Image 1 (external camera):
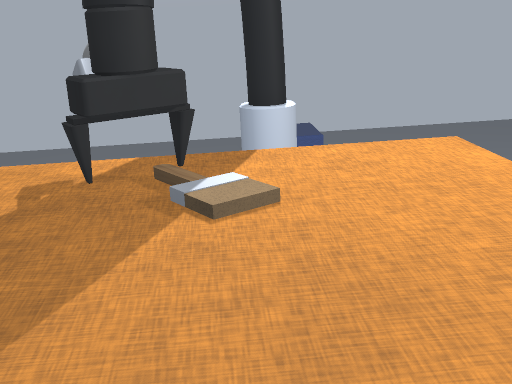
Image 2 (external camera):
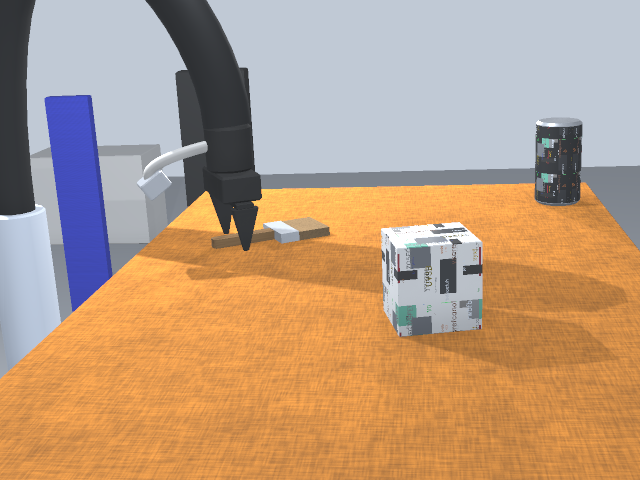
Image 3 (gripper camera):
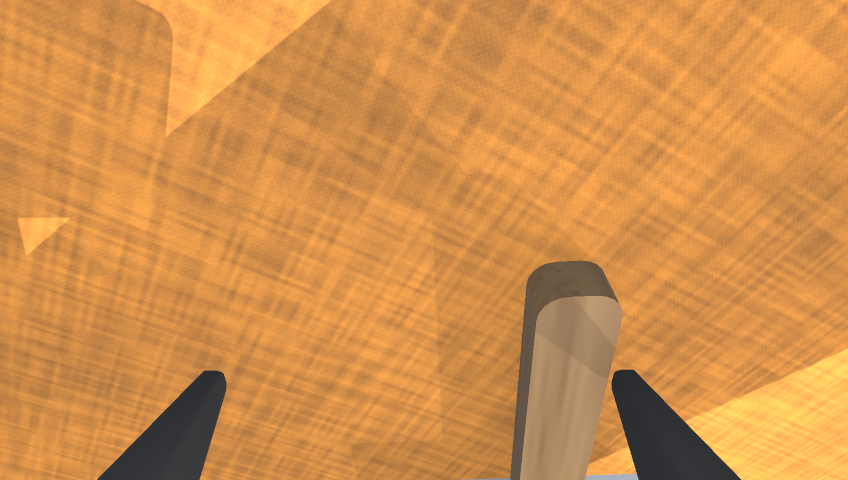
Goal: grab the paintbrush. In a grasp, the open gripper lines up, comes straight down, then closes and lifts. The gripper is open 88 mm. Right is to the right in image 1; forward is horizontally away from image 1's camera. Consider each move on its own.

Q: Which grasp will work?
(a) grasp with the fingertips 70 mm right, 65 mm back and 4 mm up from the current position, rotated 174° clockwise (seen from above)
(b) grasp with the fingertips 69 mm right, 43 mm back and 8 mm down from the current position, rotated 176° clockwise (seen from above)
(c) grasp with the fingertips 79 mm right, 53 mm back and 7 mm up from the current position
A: (b)

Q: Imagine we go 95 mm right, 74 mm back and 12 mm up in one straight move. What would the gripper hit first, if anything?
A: Nothing

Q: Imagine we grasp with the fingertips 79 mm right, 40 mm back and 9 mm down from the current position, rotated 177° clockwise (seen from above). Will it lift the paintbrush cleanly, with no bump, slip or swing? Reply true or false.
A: true

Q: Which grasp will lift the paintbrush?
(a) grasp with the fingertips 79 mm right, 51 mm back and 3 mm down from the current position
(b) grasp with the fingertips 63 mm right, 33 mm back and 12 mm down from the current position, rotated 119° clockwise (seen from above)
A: (a)

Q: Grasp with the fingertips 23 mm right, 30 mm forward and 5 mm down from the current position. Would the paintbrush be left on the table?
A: No

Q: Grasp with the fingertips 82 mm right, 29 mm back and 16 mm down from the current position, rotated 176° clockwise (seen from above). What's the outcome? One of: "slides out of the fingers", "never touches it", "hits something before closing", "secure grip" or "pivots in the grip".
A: hits something before closing

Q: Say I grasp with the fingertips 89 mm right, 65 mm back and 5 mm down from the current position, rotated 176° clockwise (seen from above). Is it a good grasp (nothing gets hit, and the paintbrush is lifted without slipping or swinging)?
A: Yes.
